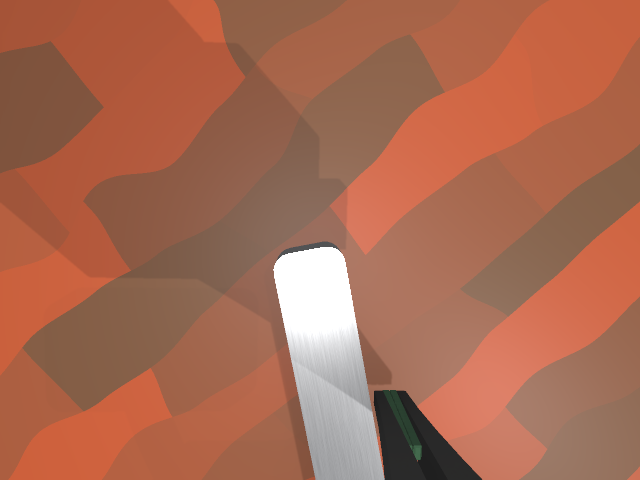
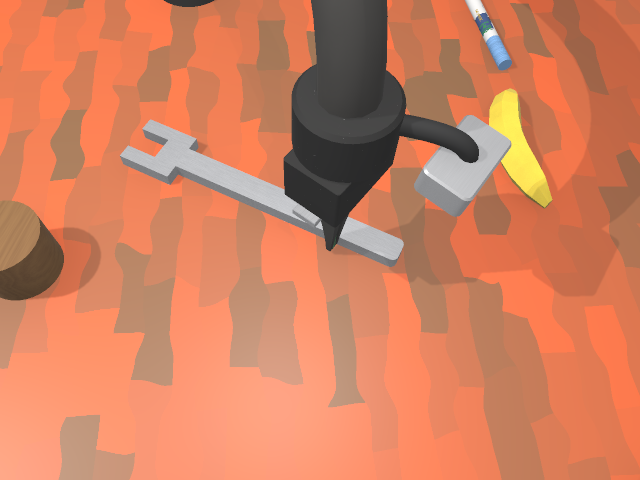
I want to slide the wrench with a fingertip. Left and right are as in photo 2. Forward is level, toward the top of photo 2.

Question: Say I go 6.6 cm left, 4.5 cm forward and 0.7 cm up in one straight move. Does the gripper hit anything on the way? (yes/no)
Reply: yes
